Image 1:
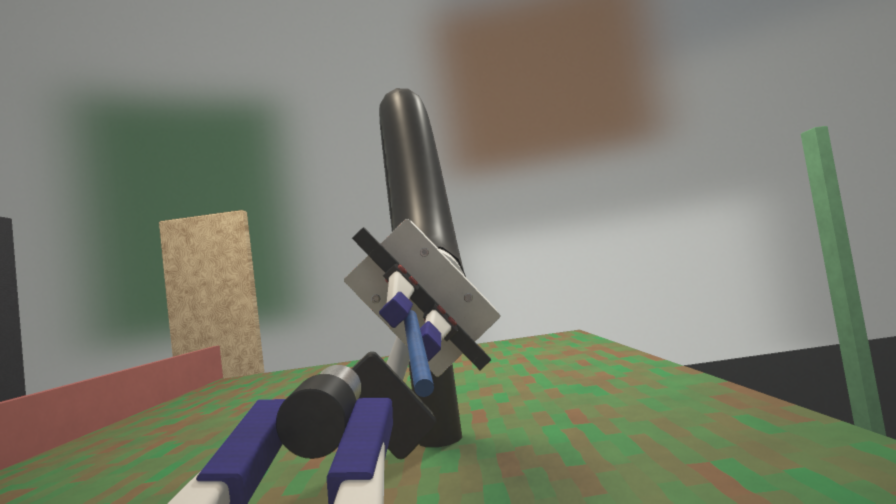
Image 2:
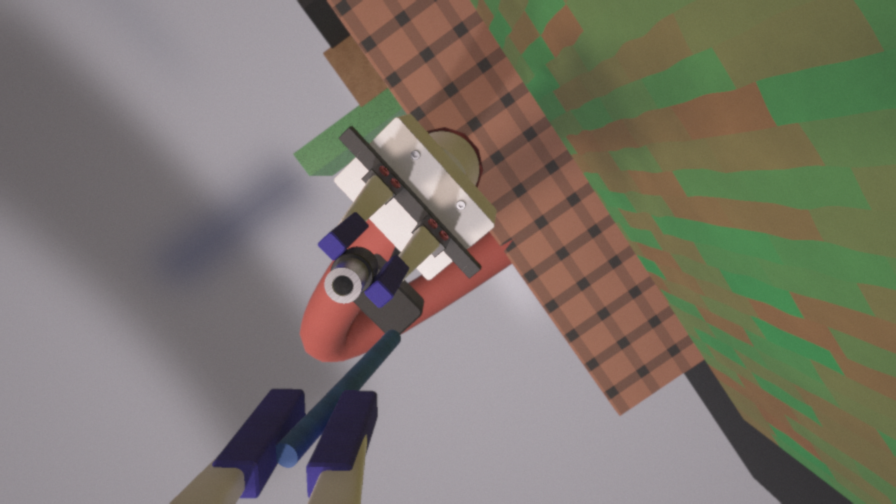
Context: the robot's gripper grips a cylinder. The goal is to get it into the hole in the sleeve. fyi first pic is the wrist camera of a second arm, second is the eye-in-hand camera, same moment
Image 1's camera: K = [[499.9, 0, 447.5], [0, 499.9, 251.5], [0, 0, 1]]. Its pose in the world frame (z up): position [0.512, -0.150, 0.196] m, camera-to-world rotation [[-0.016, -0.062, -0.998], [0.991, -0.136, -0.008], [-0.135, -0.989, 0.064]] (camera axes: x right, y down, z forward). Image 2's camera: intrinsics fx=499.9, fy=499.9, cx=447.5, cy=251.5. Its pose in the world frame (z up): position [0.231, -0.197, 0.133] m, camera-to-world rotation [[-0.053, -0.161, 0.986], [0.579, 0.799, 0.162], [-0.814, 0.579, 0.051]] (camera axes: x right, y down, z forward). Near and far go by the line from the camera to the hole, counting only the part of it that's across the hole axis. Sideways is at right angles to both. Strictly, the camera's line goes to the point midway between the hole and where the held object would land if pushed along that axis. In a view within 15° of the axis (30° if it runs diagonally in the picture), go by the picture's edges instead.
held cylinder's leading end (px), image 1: (424, 387)
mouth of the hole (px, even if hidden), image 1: (338, 387)
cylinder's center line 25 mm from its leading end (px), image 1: (416, 351)
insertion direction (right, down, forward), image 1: [-0.01, 0.04, -1.00]
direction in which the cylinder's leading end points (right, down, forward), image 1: [0.14, 0.20, -0.97]
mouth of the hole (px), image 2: (342, 285)
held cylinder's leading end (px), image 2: (392, 337)
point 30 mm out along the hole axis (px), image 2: (315, 320)
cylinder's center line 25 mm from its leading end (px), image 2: (358, 375)
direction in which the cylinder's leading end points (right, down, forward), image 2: [0.25, -0.22, 0.94]
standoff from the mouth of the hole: 8.9 mm
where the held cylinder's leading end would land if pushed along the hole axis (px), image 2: (396, 326)
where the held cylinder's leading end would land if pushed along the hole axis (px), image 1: (421, 398)
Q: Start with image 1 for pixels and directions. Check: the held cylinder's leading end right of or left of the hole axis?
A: right
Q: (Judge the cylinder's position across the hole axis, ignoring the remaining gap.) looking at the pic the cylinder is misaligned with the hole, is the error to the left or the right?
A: to the right
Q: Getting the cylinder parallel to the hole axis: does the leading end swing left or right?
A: left
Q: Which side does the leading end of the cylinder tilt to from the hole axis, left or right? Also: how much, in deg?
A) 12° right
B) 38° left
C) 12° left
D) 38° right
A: A
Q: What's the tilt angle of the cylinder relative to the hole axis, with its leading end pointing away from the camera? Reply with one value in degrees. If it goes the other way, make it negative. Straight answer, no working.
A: +5
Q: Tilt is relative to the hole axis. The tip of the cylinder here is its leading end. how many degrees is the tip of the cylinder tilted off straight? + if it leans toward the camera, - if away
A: -5°
